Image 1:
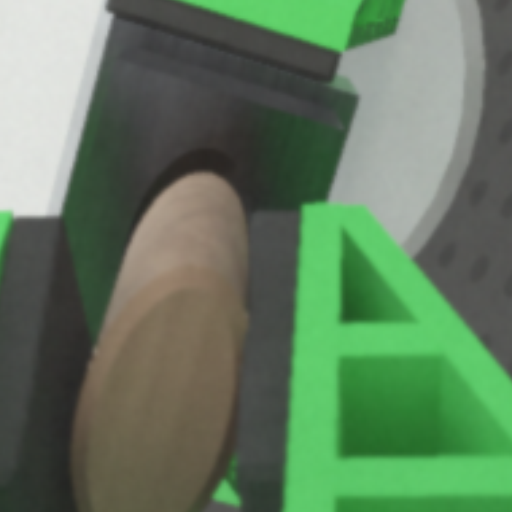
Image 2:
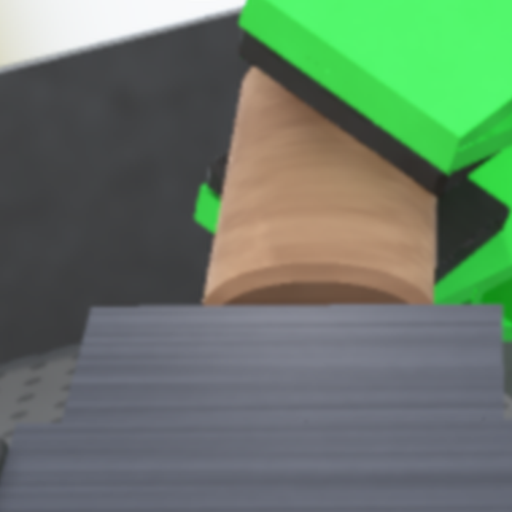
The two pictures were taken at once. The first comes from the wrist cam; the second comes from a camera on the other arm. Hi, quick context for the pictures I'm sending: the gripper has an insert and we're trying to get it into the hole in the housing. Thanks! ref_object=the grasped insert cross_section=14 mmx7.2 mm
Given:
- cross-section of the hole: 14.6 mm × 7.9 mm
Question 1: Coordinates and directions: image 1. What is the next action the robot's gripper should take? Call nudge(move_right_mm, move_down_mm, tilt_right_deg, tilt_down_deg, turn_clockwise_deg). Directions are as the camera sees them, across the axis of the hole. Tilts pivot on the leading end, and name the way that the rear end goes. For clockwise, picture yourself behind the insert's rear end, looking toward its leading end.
nudge(0.0, 0.1, 0, 0, 0)

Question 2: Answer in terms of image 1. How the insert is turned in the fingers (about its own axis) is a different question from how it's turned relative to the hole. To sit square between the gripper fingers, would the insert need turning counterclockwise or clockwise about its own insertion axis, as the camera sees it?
Counterclockwise
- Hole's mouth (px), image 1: (184, 256)
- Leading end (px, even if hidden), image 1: (181, 283)
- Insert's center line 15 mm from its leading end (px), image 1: (171, 348)
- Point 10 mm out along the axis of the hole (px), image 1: (179, 291)
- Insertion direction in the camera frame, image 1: [-0.08, -0.31, 0.95]
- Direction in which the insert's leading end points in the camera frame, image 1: [-0.08, -0.30, 0.95]
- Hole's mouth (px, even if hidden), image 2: (309, 412)
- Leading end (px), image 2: (317, 319)
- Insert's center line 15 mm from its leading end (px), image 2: (331, 179)
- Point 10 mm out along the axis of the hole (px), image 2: (321, 304)
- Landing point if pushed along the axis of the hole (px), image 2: (307, 412)
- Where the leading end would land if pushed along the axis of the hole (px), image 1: (185, 254)
